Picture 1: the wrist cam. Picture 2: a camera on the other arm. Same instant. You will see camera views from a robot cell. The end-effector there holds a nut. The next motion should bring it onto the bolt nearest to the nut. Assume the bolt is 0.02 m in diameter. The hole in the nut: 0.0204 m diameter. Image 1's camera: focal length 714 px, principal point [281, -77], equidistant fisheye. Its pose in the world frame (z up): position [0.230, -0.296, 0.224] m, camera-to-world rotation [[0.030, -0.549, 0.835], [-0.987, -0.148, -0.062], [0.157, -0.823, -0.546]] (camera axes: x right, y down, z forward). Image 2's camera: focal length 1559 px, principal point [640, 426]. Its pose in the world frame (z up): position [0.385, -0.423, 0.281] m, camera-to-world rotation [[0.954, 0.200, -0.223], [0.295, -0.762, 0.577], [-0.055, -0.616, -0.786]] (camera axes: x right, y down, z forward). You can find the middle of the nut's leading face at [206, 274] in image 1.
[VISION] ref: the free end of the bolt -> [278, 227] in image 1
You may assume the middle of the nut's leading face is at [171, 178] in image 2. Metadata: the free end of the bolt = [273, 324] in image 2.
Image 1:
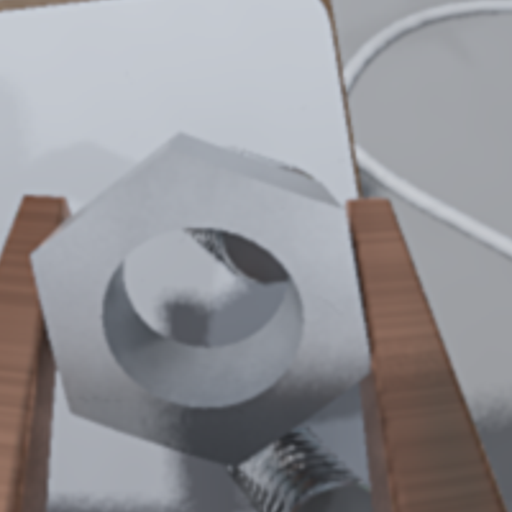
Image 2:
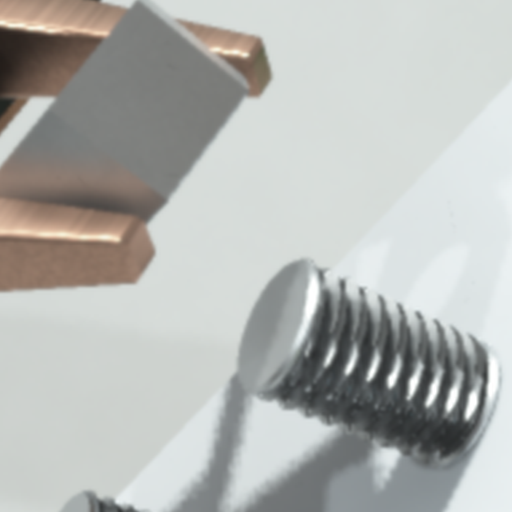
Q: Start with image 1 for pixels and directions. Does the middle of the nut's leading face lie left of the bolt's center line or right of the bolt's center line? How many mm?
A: Left, 16.4 mm
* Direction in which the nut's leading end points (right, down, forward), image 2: [0.71, 0.58, 0.39]
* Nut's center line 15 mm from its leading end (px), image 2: [73, 103]
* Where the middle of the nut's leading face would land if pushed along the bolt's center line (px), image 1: [173, 242]
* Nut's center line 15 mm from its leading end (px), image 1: [203, 315]
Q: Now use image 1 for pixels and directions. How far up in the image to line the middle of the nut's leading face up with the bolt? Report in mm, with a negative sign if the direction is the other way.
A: 1.2
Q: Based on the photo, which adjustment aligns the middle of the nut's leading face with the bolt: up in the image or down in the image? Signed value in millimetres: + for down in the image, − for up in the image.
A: -1.2
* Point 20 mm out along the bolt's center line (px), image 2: [131, 263]
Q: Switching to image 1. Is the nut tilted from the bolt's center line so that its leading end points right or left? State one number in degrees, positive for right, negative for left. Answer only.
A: 18
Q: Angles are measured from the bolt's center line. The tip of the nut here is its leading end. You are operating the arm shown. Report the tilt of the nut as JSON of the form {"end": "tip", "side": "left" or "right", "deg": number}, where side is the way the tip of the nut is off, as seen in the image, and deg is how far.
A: {"end": "tip", "side": "right", "deg": 18}
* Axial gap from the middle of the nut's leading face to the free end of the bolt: 16.5 mm
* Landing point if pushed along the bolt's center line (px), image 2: [281, 230]
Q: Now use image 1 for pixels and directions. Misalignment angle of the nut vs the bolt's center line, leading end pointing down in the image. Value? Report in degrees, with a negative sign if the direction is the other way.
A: 0
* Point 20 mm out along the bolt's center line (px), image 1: [338, 259]
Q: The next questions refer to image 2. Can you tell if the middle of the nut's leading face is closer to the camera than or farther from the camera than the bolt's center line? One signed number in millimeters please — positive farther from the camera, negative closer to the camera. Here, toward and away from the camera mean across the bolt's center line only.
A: 11.2
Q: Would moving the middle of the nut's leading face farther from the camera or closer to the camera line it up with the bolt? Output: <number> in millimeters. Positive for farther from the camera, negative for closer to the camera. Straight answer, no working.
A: -11.2
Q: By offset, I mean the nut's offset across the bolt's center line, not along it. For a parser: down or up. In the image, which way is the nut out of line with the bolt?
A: up
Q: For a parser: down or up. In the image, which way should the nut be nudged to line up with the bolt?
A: down
